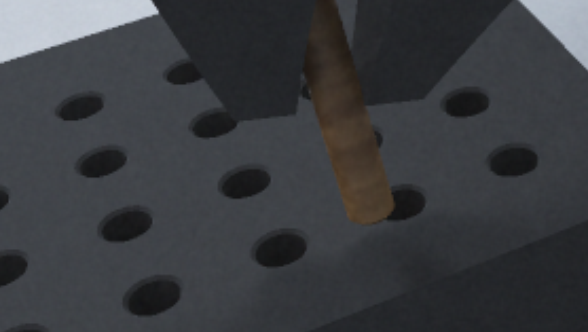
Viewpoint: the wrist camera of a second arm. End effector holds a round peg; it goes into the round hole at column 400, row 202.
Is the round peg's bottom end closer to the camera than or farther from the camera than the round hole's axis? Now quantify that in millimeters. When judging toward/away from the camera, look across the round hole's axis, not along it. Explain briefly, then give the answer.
Tip at x=372, y=215, round hole at x=400, y=202
Gap along the axis ≈ 3.4 mm
Pushed straight in, it lands at x=379, y=242
Its miss has a component of 33.9 px closer to the camera
Scale that way ≈ 6.22 px/mm
Offset = 33.9 / 6.22 = 5.5 mm
So: Closer, 5.5 mm

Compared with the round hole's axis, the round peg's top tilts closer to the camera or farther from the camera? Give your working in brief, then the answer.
If it were straight, the round peg would be seen about 52° from end-on
It's seen about 58° from end-on
Its top leans 58 - 52 = 6° farther from the camera, so its tip points closer to the camera
So: Farther

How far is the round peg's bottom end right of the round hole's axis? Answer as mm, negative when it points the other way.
-2.9
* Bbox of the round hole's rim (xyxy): [375, 186, 425, 218]
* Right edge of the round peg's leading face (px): x=389, y=210
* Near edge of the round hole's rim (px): x=403, y=217
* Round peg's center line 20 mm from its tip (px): x=317, y=30
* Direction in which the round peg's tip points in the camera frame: [0.16, 0.83, 0.54]
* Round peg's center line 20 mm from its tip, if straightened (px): x=329, y=38
